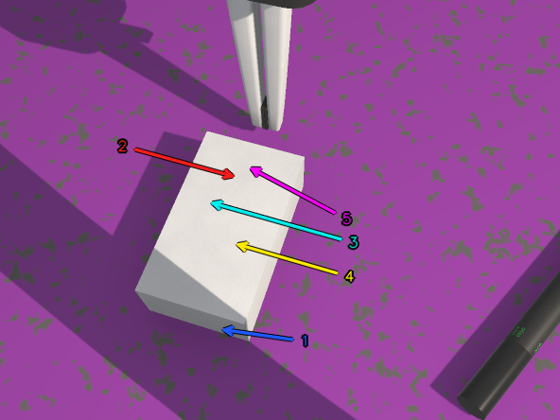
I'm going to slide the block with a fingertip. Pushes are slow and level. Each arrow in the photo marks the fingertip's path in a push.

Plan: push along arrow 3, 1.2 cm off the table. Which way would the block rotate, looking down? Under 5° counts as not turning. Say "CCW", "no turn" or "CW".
CCW
